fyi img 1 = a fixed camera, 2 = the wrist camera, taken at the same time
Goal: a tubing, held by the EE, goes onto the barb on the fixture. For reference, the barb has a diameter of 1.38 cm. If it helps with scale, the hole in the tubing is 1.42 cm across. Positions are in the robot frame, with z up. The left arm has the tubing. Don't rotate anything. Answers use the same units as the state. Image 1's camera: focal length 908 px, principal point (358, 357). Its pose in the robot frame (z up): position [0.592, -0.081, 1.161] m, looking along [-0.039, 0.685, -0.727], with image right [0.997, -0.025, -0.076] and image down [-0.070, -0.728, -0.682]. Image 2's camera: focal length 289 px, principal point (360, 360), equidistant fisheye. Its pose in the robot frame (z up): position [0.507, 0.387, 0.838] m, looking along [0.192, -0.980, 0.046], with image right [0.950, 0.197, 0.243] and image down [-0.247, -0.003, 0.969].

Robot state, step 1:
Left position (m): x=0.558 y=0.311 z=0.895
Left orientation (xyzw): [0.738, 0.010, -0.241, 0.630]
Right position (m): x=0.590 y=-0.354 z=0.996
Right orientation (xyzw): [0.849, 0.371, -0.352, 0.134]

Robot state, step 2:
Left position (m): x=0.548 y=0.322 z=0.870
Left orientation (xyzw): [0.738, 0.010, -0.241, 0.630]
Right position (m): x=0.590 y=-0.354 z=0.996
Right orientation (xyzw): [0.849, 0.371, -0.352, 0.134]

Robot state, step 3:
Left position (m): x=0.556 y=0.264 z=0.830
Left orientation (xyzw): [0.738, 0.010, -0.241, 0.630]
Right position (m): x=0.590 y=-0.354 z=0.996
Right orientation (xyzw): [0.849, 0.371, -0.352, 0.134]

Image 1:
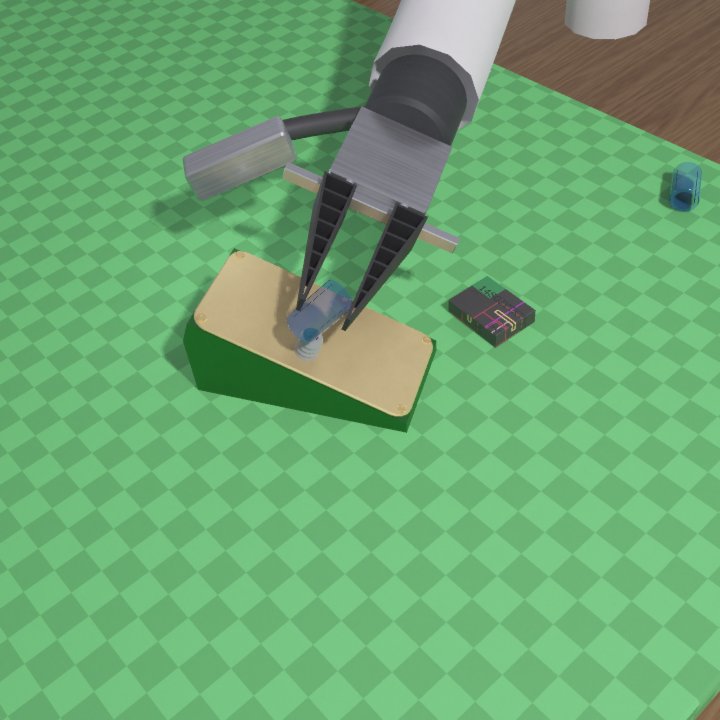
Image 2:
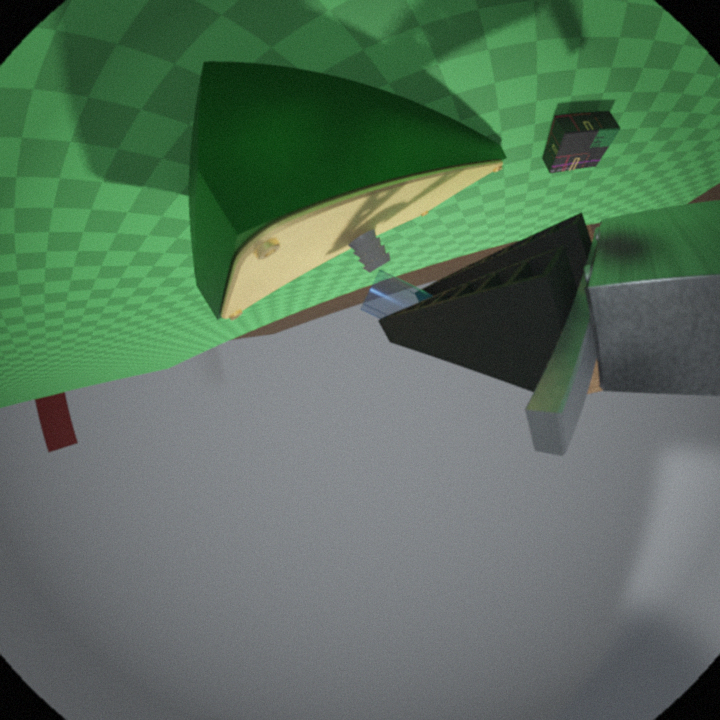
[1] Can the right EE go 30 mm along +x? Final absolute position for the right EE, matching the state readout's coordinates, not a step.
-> x=0.620 y=-0.354 z=0.996

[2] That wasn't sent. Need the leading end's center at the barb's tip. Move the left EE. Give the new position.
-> x=0.562 y=0.267 z=0.822

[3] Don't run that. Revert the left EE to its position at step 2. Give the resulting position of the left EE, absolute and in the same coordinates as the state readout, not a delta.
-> x=0.548 y=0.322 z=0.870
